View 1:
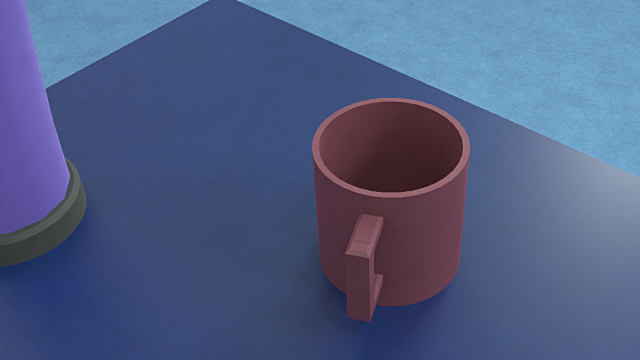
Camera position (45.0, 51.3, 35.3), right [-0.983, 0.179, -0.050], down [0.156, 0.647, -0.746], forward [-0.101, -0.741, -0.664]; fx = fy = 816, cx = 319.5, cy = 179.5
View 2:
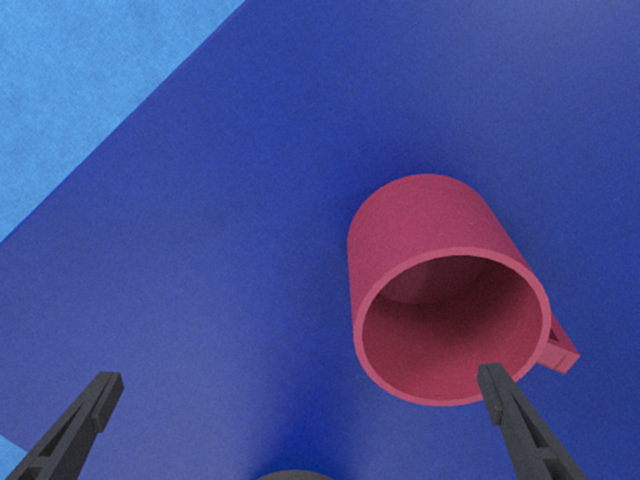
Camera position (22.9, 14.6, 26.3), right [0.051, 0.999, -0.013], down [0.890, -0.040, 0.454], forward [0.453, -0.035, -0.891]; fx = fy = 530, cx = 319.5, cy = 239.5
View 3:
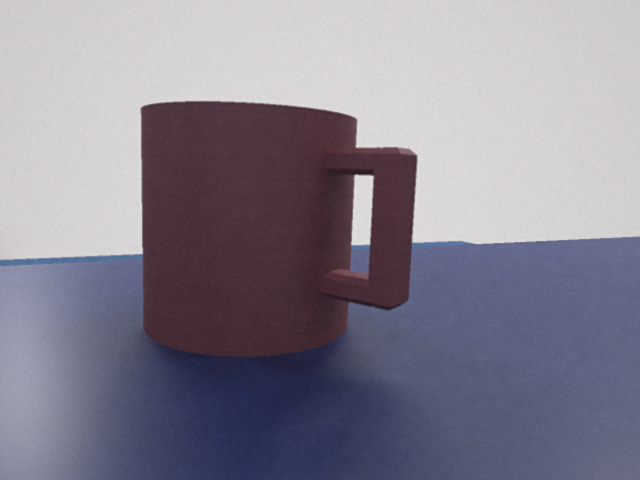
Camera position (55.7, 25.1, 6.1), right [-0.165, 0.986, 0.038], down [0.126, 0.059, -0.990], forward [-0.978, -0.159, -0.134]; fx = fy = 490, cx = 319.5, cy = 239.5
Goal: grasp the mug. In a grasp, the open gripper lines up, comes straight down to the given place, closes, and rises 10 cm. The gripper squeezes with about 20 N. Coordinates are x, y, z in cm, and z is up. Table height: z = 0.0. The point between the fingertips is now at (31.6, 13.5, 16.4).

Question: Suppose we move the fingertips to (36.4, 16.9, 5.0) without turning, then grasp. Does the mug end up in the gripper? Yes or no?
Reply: Yes

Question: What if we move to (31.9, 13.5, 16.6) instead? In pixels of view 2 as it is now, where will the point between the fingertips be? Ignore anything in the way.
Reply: (298, 388)

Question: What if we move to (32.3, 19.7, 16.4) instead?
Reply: (551, 389)

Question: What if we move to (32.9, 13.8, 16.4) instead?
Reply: (312, 413)

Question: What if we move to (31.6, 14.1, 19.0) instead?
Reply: (319, 464)

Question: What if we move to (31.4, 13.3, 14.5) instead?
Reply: (293, 322)

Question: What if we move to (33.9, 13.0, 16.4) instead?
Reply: (284, 443)

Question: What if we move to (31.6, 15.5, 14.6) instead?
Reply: (376, 328)

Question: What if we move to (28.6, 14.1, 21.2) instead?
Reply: (308, 444)
